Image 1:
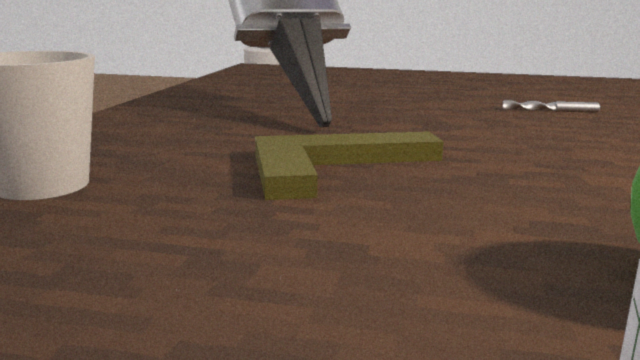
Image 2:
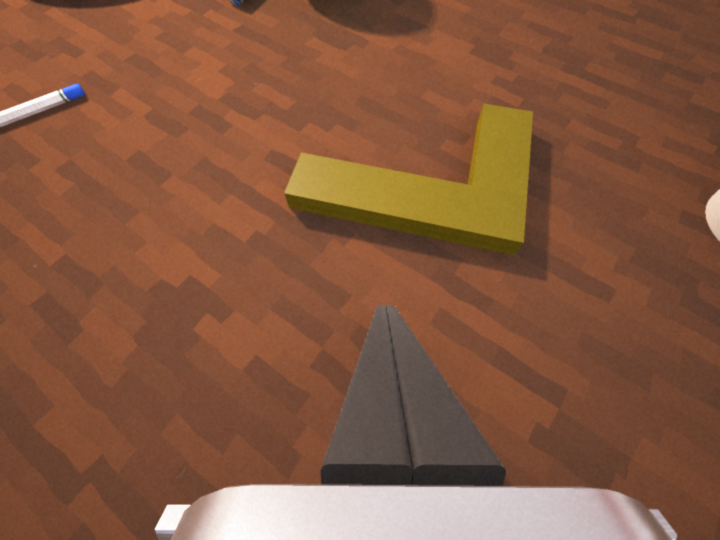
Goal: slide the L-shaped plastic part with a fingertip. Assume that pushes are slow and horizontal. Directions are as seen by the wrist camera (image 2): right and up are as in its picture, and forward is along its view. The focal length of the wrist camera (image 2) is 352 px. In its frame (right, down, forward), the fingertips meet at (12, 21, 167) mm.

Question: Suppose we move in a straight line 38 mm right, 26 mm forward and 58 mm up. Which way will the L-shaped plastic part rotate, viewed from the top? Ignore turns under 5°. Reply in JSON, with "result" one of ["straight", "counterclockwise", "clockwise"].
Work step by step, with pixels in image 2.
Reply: The push goes from (385, 313) to (451, 200).
In image 2, it goes mostly up.
The center of mass is at (437, 185).
The push's line passes right of the center of mass.
Pushing up, right of the center of mass, turns it counterclockwise.
Answer: {"result": "counterclockwise"}

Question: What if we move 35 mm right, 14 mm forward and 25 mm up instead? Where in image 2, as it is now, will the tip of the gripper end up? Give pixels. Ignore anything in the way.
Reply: (451, 260)
